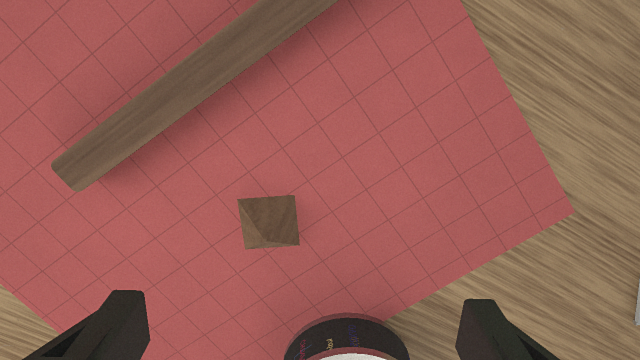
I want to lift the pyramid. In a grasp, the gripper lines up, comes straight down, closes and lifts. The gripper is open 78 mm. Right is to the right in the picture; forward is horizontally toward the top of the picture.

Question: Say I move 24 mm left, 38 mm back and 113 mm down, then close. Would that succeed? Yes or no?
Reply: No

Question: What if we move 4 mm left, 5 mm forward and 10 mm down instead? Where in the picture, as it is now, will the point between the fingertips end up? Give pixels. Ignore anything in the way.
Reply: [290, 282]

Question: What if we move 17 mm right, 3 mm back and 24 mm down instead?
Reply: [360, 273]

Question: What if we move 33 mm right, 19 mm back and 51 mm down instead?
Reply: [394, 271]

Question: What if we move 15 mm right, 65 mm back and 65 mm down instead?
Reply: [343, 338]
